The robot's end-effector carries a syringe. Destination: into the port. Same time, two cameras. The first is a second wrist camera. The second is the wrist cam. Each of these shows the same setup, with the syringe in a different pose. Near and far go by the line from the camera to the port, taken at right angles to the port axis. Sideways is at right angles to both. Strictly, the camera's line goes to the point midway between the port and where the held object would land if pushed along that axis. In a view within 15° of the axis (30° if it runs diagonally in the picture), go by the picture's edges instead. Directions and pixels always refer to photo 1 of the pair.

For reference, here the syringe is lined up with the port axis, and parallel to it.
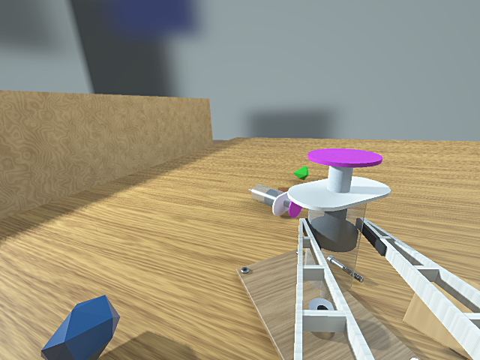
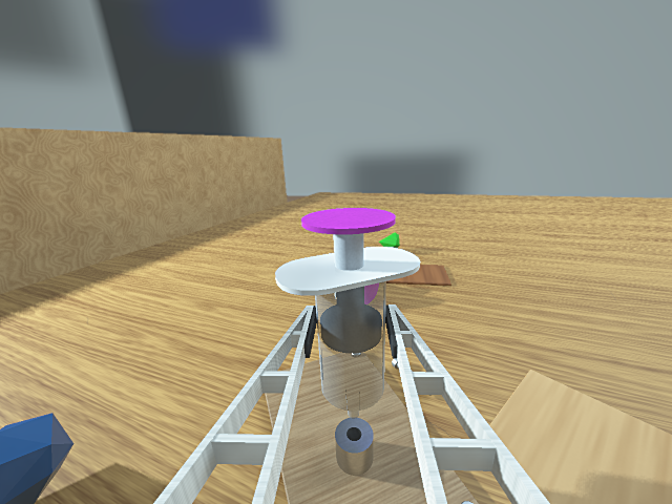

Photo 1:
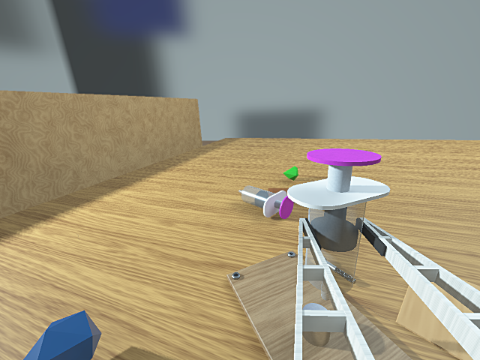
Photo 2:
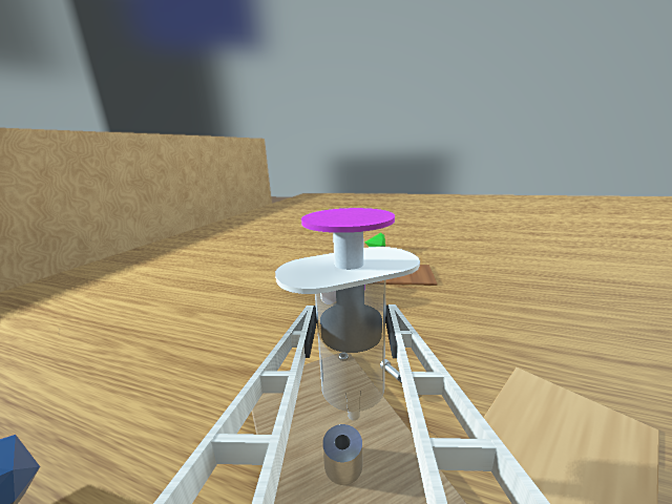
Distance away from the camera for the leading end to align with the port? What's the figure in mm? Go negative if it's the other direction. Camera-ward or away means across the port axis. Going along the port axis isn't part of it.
-4.4
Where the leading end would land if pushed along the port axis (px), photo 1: (323, 310)

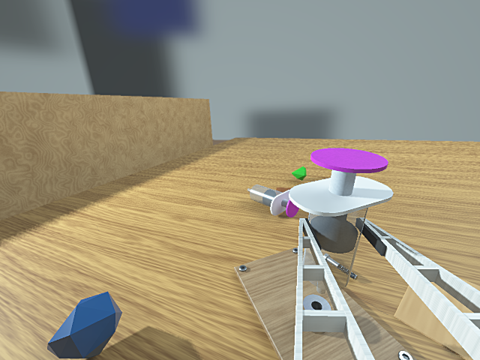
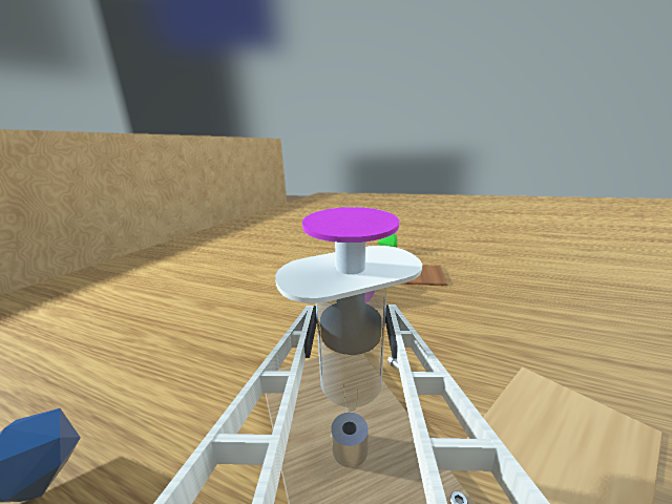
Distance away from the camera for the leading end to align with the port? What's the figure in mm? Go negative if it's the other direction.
0.4
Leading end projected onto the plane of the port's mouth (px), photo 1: (318, 307)
